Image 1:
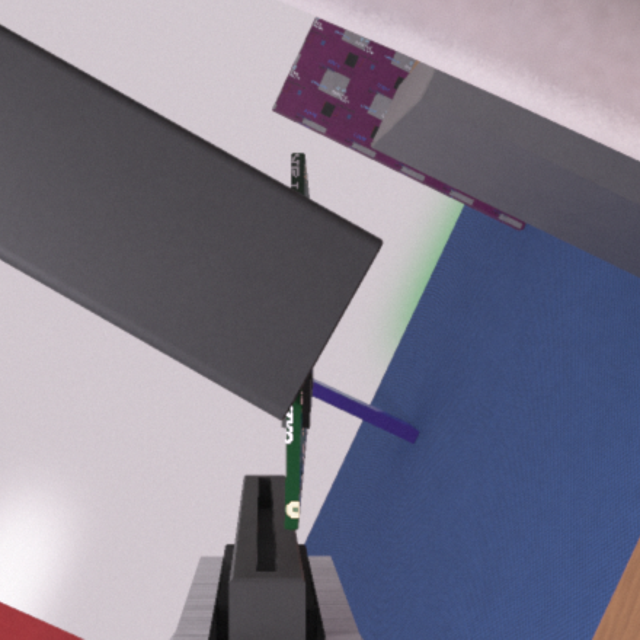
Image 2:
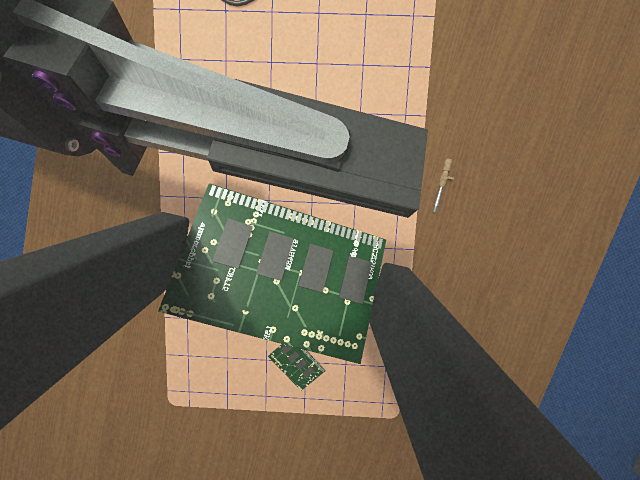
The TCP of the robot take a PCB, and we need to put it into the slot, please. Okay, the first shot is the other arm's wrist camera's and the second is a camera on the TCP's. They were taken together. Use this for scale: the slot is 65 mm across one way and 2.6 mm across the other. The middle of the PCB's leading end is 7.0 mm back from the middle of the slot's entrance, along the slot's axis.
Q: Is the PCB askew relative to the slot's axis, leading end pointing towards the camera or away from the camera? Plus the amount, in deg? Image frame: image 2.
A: 1° towards
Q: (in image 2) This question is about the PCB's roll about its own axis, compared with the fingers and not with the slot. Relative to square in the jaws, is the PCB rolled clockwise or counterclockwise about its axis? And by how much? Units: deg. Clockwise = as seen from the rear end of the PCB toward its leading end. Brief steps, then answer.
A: Across its leading end, its midline runs from [212, 184] to [382, 238]
Square in the fingers, that would run from [213, 187] to [385, 237]
So it's rolled about 4° clockwise
Answer: 4° clockwise
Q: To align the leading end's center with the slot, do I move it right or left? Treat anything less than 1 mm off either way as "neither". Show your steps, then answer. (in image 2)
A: Leading end at [300, 212], slot at [314, 190]
Gap along the axis ≈ 7.0 mm
Pushed straight in, it lands at [304, 194]
Its miss has a component of 8.0 px left
Scale that way ≈ 2.9 px/mm
Offset = 8.0 / 2.9 = 2.8 mm
Answer: right
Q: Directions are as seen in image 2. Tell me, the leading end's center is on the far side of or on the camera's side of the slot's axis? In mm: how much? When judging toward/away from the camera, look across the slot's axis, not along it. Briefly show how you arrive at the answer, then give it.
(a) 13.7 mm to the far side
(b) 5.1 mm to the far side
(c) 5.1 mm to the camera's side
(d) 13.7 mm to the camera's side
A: Image 2: leading end at [300, 212], slot at [314, 190]
Image 1: leading end at [298, 469], slot at [265, 512]
Let g be the gap along the axis, d the offset away from image 2's camera, and s the offset to the right in image 2
s ≈ -2.8 mm
In image 2 it looks 8.5 mm out along the axis: 0.91 g + 0.43 d + 0.01 s = 8.5
In image 1 it looks 5.1 mm across the axis (right is positive): 1.0 d - 0.01 s = 5.1
Solving: g = 7.0 mm, d = 5.1 mm
Answer: b
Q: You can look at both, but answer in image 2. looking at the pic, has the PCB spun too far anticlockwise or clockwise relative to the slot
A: clockwise
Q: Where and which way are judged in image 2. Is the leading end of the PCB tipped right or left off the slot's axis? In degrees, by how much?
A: 3° right
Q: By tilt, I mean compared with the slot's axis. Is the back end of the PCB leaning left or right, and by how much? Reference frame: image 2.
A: Left, 3°
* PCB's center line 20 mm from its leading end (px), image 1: [301, 339]
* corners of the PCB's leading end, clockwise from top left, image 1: [298, 435], [307, 435], [298, 527], [284, 527]
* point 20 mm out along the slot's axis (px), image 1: [265, 383]
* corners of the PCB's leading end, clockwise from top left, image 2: [212, 183], [383, 238], [381, 239], [212, 185]
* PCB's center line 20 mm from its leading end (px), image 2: [284, 267]
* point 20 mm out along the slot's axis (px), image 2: [301, 246]
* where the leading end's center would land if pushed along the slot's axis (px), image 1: [299, 516]
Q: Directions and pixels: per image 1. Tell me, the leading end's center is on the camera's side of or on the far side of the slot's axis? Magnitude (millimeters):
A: 2.6 mm to the camera's side
